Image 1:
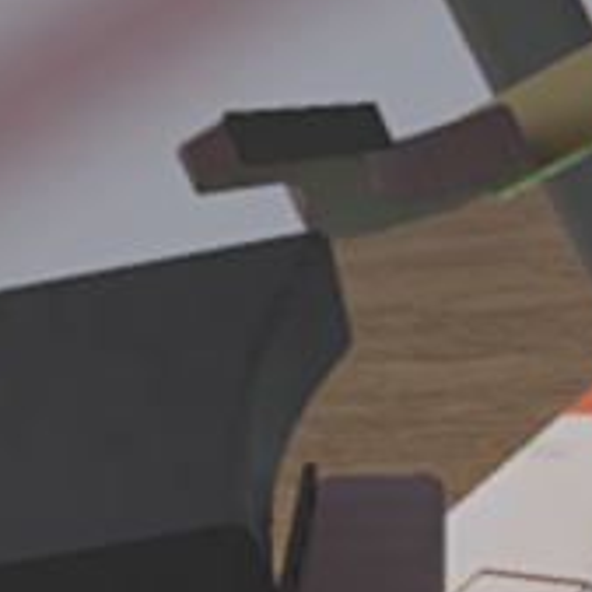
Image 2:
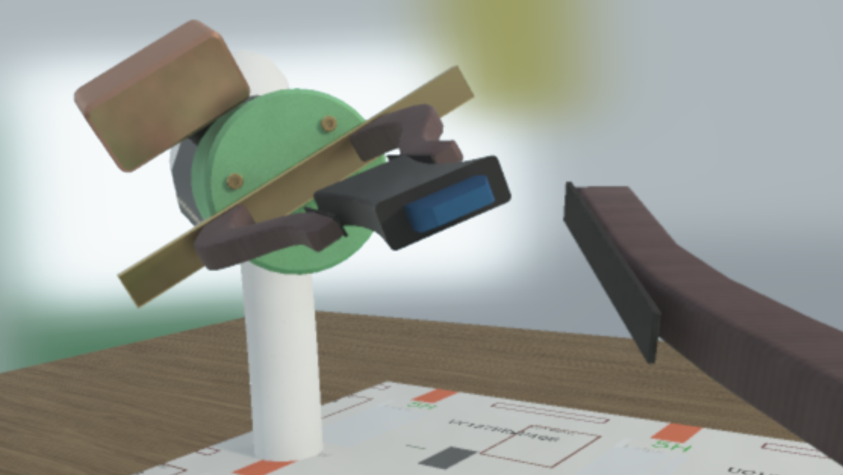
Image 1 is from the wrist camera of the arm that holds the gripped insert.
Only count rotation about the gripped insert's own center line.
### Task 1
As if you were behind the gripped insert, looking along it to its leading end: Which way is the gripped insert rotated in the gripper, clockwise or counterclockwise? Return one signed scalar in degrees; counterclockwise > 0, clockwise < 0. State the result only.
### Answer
10

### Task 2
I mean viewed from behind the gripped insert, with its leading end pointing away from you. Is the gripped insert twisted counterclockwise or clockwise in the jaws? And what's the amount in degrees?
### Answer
counterclockwise, 10 deg

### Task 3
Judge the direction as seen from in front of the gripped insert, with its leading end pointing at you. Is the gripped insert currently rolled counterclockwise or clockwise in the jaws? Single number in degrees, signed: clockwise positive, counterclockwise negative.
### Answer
10
